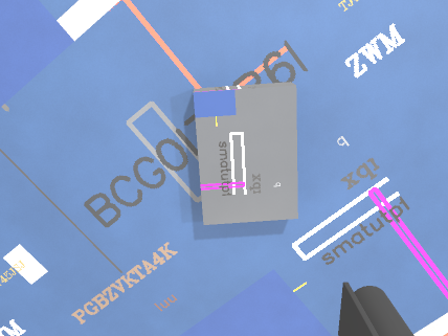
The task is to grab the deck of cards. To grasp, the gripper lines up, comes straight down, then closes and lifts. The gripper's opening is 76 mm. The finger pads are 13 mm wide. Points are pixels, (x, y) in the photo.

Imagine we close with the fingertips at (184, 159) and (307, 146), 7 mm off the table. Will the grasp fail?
No
